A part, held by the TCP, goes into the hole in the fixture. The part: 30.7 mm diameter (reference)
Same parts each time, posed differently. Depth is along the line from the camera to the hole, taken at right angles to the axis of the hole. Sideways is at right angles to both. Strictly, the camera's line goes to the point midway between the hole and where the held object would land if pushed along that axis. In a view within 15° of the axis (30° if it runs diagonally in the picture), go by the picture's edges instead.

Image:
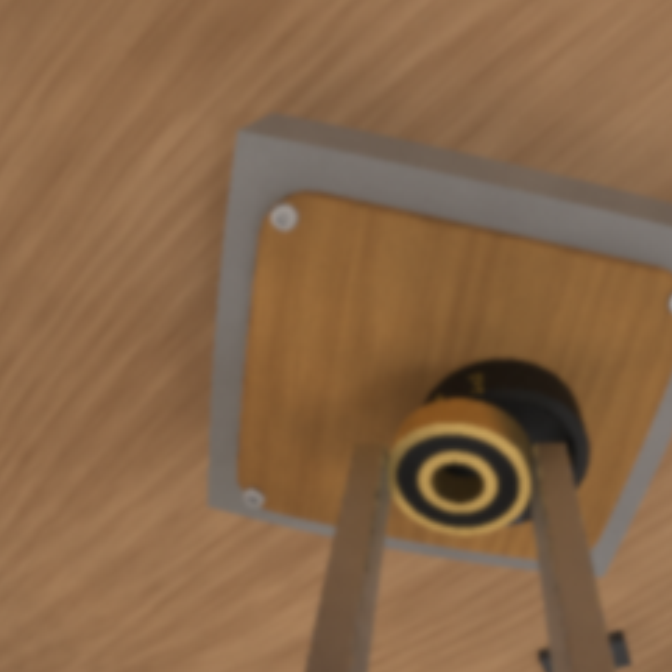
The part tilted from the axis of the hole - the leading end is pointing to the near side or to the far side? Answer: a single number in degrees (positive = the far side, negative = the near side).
0

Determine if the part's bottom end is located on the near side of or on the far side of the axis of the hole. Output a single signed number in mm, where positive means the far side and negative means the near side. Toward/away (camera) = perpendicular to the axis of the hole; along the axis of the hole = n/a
-3.6
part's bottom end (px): [462, 457]
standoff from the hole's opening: 1.9 mm

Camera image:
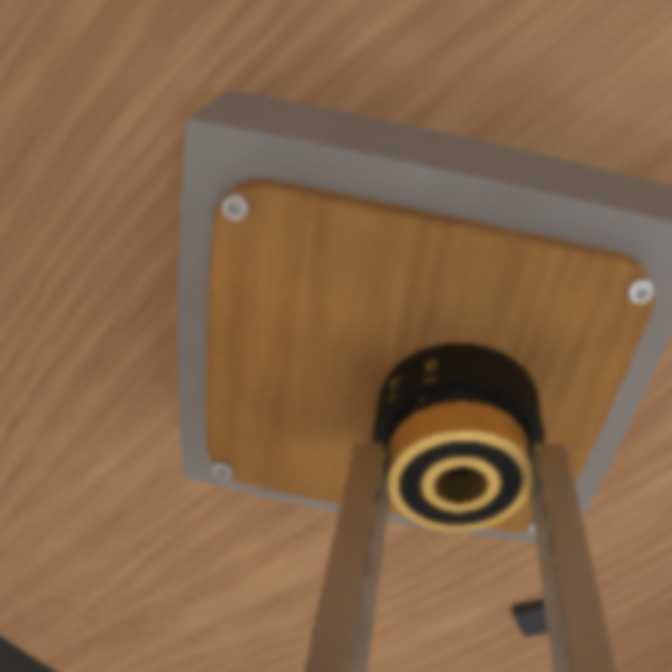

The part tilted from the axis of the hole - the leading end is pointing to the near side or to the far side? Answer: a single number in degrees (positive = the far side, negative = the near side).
0

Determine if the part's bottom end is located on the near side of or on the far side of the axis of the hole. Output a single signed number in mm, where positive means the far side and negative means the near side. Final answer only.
-2.3
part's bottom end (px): [458, 455]
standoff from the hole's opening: 5.5 mm

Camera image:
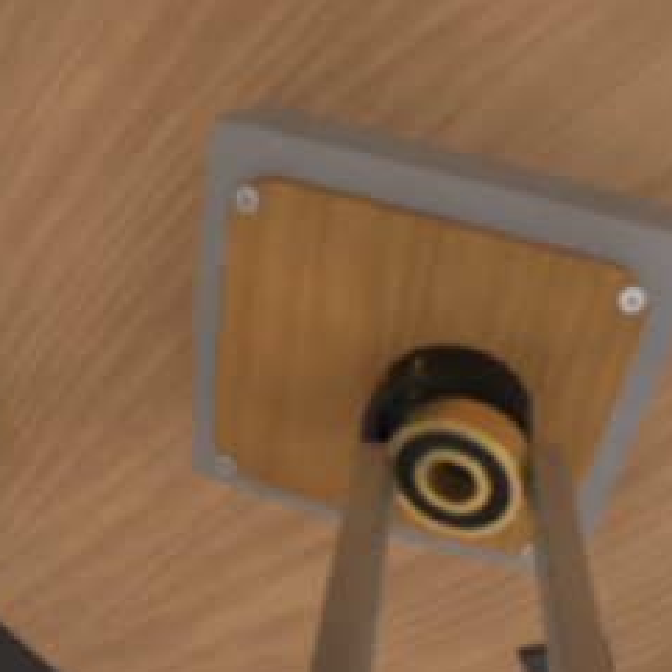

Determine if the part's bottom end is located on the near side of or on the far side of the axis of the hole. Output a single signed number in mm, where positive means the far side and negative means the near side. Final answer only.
-2.5
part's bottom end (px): [465, 458]
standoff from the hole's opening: 5.9 mm

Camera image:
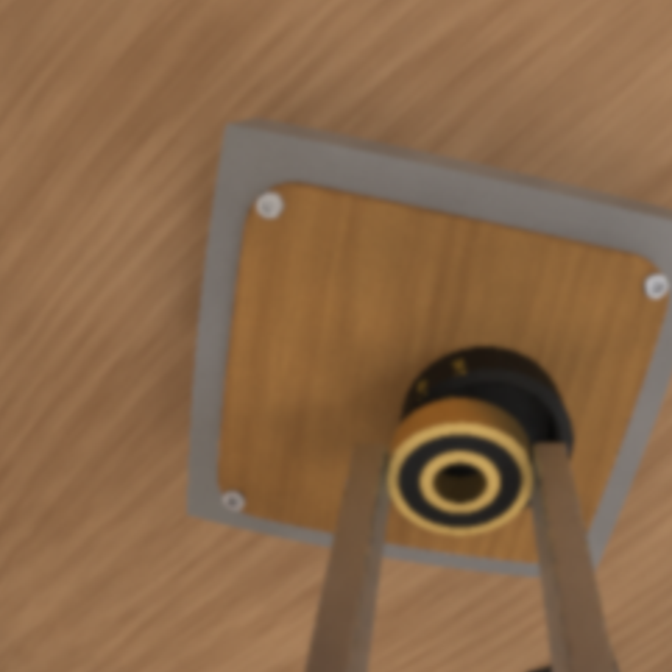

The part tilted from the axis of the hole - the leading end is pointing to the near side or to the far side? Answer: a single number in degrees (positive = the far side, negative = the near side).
-5
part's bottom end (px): [460, 457]
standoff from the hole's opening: 3.2 mm

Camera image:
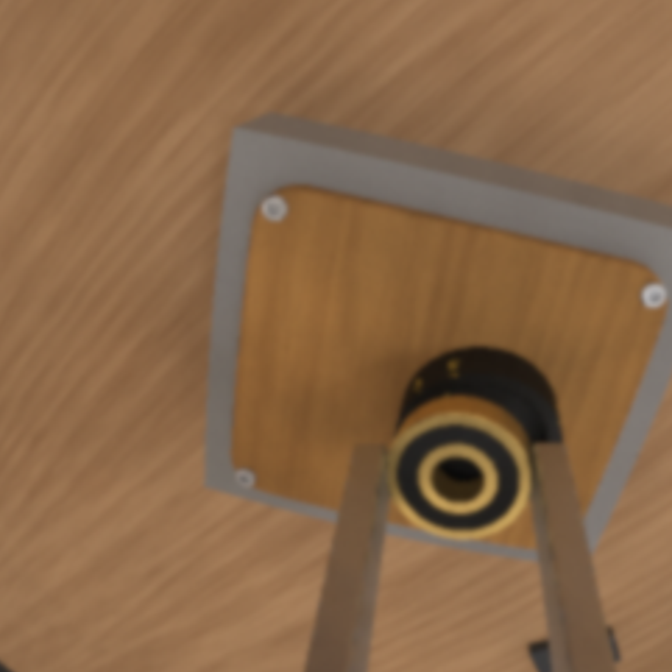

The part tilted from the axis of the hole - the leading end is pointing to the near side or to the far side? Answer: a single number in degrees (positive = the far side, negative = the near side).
9

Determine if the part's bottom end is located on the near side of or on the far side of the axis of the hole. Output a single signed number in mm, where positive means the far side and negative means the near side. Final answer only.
-2.6
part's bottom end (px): [462, 460]
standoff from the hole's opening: 9.2 mm

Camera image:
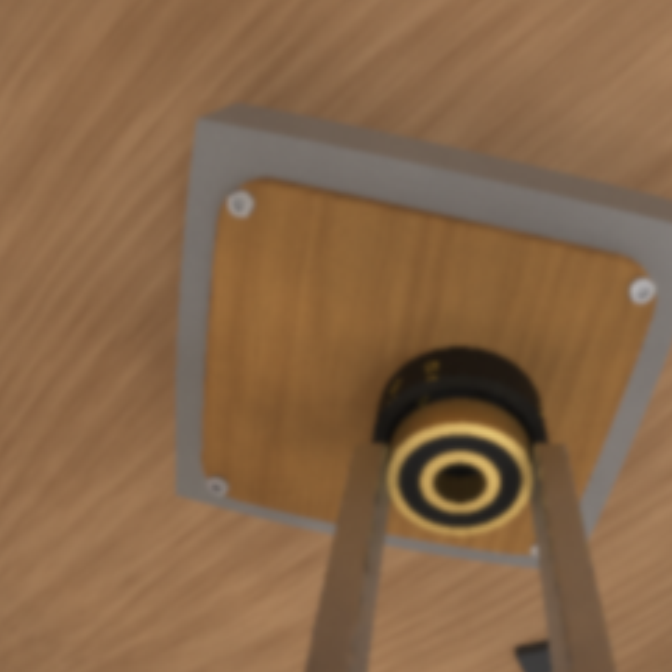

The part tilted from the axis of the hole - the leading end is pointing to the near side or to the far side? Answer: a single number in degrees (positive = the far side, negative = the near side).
0

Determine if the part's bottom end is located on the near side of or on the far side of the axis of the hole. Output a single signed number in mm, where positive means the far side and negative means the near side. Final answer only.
0.0
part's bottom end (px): [460, 457]
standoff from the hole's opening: 2.1 mm

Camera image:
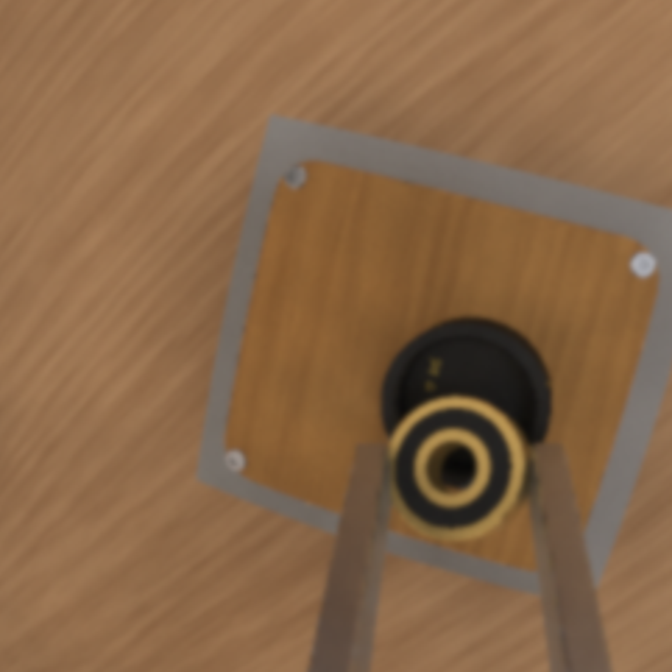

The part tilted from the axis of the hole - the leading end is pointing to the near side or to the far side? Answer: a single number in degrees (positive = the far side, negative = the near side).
18

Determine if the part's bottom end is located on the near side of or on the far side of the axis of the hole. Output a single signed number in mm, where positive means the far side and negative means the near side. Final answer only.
11.0
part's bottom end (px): [465, 471]
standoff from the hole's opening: 6.9 mm

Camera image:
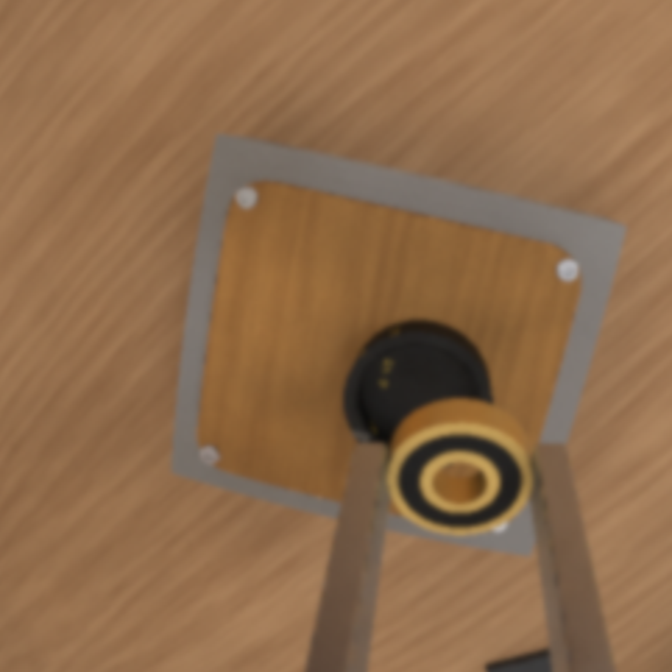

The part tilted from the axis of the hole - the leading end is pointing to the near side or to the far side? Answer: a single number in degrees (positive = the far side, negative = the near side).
-11

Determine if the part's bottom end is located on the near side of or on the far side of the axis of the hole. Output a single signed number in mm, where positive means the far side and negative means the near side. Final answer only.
0.0
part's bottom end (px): [460, 457]
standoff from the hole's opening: 29.8 mm
